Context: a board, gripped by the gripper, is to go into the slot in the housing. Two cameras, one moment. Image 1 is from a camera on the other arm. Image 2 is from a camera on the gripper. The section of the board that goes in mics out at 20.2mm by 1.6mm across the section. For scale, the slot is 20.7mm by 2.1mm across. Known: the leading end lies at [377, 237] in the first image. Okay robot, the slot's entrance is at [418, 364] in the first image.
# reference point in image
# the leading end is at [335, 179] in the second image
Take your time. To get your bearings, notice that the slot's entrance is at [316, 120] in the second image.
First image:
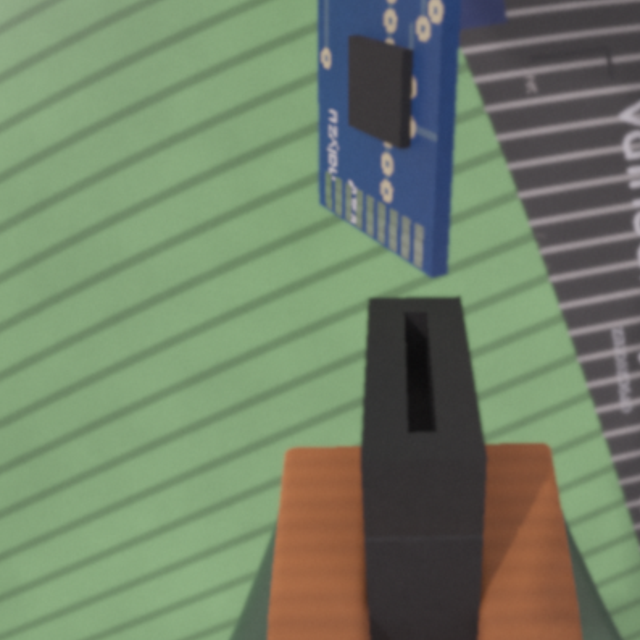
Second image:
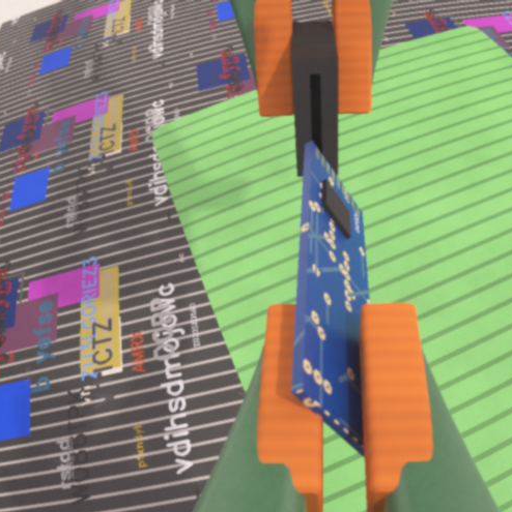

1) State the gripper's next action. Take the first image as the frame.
Swing the board's rear end 2° left, pivoting on its leading end. Twist it 30° clockwise, as seen from its rear end. Move the board 3.3 mm right and 9.6 mm towards the camera. Then guide it straight in.
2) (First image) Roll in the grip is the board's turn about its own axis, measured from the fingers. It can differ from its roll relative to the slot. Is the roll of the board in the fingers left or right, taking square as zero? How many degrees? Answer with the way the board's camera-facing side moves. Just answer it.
30° right
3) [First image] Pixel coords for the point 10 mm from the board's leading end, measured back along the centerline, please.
[379, 128]
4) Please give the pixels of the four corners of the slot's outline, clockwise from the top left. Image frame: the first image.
[404, 311], [427, 311], [437, 432], [407, 432]
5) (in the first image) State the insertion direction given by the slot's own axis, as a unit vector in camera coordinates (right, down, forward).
[0.02, 0.83, 0.55]
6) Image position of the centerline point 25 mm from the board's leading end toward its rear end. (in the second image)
[336, 259]
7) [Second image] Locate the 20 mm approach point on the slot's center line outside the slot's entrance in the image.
[319, 172]
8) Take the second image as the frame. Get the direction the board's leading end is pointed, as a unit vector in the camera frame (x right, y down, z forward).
[0.00, -0.70, 0.71]
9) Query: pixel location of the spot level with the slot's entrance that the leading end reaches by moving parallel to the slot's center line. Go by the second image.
[333, 159]
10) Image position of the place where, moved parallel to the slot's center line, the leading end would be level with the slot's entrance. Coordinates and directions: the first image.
[379, 316]
